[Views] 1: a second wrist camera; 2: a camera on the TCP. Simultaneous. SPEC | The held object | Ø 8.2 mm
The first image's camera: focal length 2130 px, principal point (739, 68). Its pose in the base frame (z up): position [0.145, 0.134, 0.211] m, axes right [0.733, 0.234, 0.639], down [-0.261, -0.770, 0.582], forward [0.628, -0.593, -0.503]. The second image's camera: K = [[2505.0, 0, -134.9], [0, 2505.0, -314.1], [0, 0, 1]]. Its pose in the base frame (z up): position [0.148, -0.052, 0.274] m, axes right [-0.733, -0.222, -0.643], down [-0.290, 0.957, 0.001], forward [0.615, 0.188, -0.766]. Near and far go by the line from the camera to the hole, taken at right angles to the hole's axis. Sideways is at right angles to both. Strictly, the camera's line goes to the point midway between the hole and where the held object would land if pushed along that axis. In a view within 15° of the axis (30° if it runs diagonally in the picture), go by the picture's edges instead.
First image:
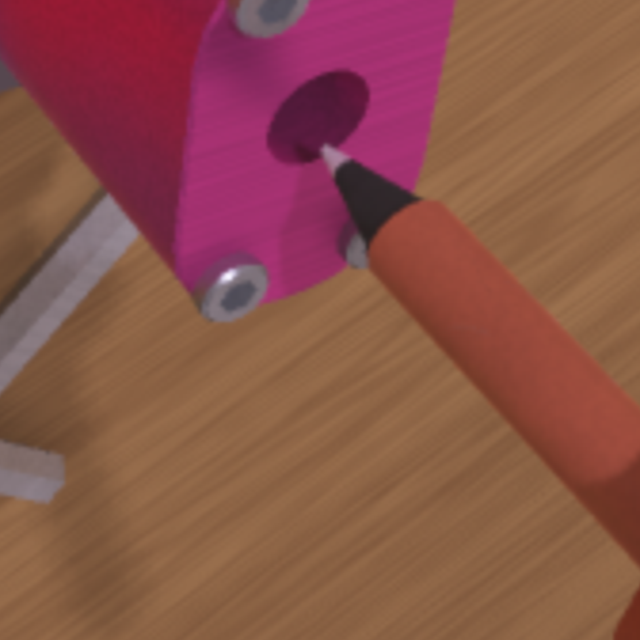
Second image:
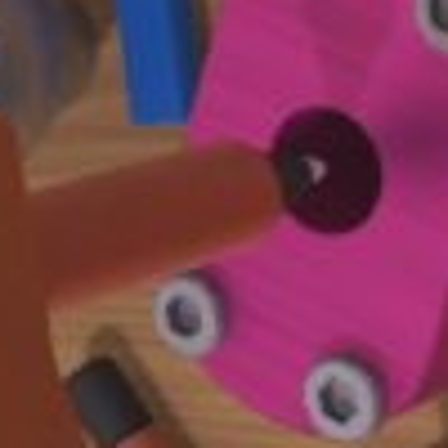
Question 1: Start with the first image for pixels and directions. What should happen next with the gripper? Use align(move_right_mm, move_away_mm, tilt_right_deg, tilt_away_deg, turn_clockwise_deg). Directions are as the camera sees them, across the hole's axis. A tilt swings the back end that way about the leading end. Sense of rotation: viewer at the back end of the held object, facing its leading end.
align(1.4, -0.4, -1, 0, 0)
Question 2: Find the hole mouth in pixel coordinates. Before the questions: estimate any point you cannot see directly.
(318, 118)
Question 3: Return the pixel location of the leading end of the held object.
(324, 149)
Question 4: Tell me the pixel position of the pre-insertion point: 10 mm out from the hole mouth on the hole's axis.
(383, 188)
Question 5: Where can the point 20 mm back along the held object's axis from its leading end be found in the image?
(460, 294)
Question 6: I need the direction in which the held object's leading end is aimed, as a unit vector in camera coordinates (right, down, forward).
[-0.65, -0.57, 0.51]
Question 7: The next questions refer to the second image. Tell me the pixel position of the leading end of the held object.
(321, 166)
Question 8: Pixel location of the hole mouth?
(324, 170)
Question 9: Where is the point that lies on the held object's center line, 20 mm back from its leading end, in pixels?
(179, 210)
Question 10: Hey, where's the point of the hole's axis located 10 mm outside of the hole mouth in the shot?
(258, 190)
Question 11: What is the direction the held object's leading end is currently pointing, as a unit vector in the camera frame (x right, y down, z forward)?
[0.65, -0.01, 0.76]
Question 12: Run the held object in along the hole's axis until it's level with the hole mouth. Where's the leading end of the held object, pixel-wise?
(337, 161)
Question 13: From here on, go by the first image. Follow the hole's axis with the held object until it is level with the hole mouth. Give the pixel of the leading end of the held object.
(308, 131)
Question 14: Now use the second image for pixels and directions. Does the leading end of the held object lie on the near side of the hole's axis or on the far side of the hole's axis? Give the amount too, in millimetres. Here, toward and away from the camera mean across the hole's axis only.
1.4 mm to the near side
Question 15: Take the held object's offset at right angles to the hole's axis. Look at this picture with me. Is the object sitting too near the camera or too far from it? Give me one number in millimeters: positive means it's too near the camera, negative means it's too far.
+1.4 mm
